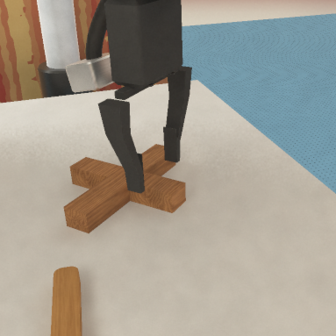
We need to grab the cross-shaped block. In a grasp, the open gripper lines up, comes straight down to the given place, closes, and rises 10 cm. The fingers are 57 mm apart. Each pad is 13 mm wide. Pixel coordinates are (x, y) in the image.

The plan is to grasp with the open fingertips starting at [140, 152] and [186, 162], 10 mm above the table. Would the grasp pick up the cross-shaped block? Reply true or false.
true
